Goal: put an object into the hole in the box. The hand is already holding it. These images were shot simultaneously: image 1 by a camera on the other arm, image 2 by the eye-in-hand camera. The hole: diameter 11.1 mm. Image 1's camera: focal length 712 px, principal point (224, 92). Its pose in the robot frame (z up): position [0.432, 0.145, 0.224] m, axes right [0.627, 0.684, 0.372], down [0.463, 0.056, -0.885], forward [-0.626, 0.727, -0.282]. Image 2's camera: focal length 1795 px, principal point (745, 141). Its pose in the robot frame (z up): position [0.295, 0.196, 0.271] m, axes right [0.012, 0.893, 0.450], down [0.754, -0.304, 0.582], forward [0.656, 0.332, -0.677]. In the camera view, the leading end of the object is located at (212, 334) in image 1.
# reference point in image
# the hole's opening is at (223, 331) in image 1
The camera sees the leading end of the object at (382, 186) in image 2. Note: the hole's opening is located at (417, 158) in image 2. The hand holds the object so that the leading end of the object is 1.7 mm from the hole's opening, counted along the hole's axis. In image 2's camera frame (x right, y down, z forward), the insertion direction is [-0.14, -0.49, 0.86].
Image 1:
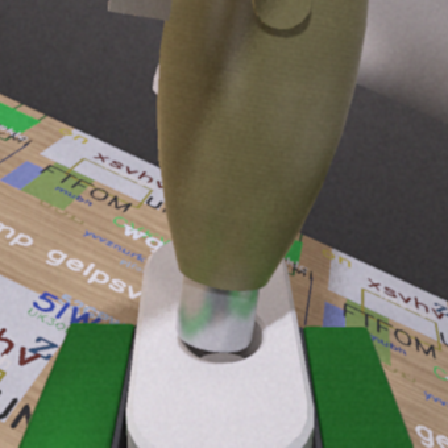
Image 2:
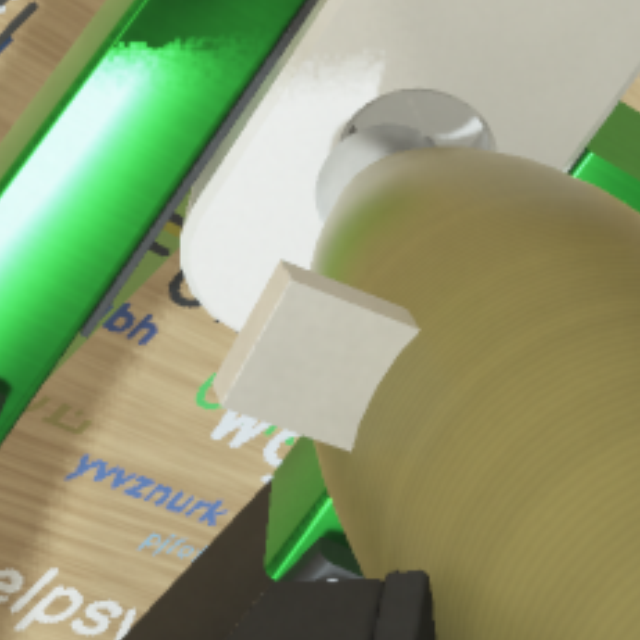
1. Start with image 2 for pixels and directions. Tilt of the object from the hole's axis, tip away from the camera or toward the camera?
away
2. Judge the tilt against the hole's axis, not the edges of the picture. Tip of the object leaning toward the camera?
No
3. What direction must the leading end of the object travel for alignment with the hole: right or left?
right
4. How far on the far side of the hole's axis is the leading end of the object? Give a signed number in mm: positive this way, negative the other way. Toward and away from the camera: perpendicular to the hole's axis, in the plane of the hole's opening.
1.6
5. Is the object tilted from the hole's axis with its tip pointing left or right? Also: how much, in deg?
left, 16°
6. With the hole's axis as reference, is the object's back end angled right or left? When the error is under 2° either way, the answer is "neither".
right
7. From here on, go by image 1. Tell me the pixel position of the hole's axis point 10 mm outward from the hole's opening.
(224, 271)
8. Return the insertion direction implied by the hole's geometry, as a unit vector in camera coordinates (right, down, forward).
[-0.02, 0.93, 0.37]
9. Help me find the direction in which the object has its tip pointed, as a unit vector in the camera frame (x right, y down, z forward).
[-0.16, 0.98, 0.08]
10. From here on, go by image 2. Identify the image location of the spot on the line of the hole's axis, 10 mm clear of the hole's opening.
(415, 228)
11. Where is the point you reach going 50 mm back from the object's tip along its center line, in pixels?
(619, 524)
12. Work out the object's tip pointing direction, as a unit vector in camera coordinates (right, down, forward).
[-0.42, -0.33, 0.85]
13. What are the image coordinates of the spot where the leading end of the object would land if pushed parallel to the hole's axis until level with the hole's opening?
(382, 175)
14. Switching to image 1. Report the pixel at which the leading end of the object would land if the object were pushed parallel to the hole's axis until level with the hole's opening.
(212, 345)
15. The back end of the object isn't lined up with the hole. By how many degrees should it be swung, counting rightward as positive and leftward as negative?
-8°
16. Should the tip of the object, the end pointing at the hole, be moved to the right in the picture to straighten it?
Yes
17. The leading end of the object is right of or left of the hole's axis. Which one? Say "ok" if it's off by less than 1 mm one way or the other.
left
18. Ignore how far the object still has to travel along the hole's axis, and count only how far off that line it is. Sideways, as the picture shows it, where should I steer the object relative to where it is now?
Further right
